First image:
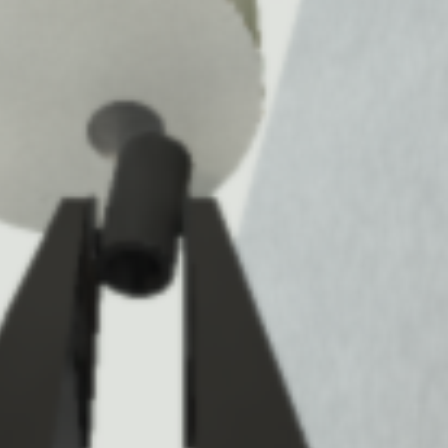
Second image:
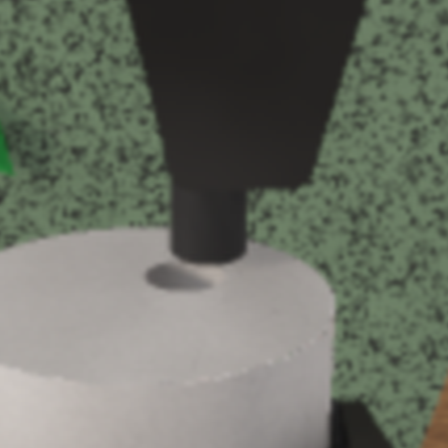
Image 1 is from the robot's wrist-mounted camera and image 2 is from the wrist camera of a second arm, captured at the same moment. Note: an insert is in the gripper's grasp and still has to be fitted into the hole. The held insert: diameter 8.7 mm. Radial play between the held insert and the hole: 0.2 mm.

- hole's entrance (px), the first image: (126, 132)
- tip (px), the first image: (154, 162)
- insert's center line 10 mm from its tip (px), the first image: (143, 221)
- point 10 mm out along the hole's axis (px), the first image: (123, 189)
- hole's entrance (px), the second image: (184, 275)
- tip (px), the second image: (208, 248)
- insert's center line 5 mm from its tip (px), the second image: (208, 208)
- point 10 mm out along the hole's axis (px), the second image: (184, 190)
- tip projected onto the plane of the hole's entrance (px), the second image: (208, 265)
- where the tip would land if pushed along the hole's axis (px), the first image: (155, 151)
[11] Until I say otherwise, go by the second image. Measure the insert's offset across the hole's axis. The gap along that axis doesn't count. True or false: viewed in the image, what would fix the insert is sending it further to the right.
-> False
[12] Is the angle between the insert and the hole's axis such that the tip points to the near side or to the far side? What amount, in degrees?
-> 6° to the far side
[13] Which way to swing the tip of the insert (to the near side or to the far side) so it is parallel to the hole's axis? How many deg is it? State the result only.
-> 6° to the near side
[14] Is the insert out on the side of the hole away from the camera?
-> Yes
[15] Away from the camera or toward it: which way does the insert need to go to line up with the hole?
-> toward
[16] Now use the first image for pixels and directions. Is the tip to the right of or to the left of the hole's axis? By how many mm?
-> 3.4 mm right
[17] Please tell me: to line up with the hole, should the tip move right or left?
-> left
